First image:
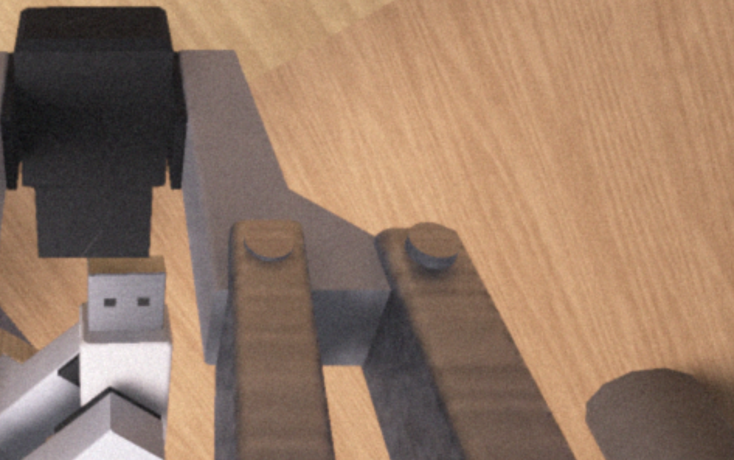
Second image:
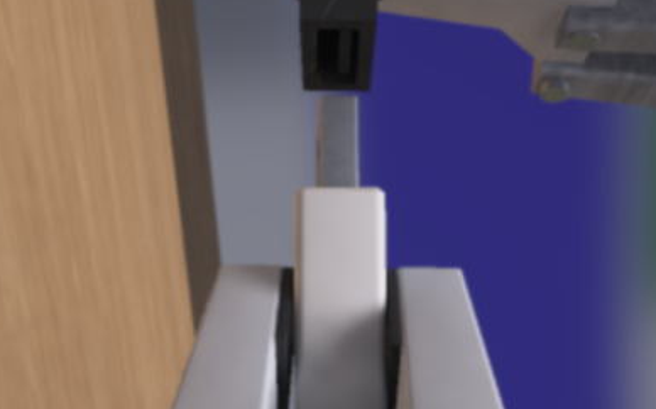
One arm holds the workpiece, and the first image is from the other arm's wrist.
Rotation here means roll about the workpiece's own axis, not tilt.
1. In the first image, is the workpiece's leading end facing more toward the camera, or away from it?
toward
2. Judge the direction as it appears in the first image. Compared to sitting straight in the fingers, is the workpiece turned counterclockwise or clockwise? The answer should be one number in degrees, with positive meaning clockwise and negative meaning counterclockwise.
-2
